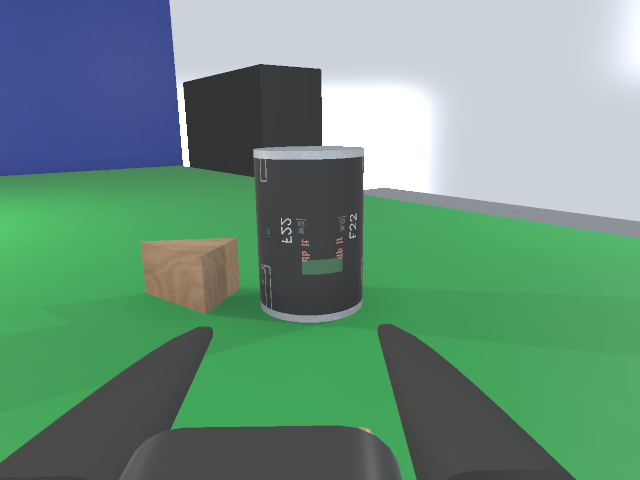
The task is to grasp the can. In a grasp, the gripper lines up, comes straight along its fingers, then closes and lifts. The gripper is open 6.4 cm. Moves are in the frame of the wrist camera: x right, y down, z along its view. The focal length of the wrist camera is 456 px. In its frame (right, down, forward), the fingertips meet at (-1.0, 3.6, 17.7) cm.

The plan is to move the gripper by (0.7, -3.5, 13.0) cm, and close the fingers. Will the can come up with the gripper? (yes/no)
no

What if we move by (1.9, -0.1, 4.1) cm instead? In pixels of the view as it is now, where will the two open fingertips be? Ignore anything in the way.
(272, 312) and (406, 310)

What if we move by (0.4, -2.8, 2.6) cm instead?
(235, 257) and (379, 255)
